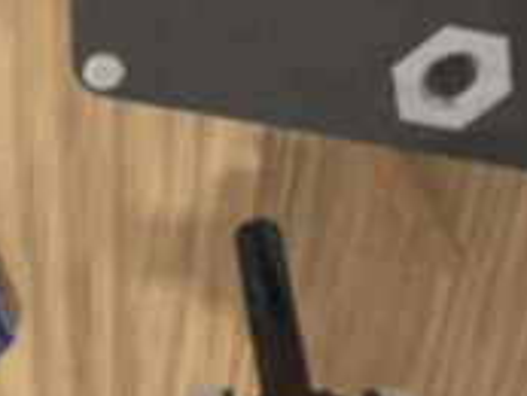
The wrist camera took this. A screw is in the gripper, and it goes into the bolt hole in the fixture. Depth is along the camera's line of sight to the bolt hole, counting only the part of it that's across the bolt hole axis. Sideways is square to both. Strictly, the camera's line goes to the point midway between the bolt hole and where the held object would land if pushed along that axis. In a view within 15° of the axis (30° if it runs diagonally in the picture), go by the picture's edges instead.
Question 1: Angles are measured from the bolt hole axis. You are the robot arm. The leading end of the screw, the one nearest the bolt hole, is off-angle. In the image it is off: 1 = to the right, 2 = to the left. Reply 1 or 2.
1
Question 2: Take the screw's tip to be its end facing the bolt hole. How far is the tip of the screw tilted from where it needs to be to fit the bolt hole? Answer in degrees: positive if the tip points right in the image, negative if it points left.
+2.7°
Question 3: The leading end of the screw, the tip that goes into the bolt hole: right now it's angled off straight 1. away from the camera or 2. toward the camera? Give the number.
2
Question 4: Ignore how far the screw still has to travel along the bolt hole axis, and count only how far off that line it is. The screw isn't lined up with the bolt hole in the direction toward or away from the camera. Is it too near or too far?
Too far
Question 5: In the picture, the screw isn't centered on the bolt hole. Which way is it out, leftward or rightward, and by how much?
Leftward, 37.0 mm
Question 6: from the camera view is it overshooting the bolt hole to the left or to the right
to the left
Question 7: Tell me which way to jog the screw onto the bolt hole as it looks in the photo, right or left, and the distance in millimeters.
Right, 37.0 millimeters
